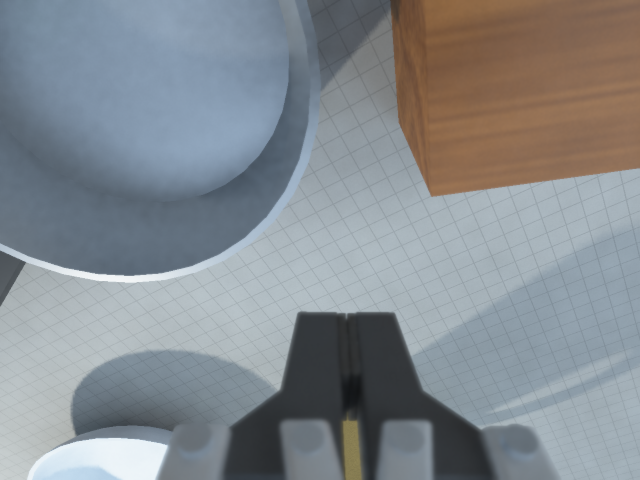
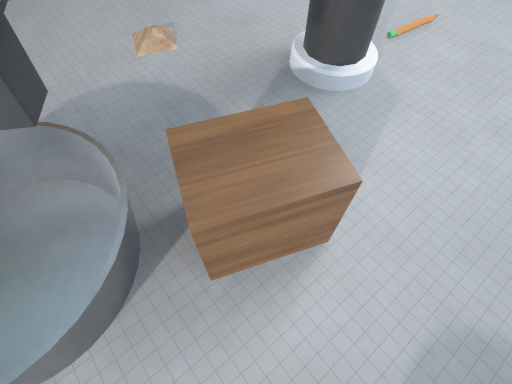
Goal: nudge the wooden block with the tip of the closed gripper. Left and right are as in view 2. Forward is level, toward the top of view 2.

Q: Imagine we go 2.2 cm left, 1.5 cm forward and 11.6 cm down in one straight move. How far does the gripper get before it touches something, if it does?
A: About 9.5 cm
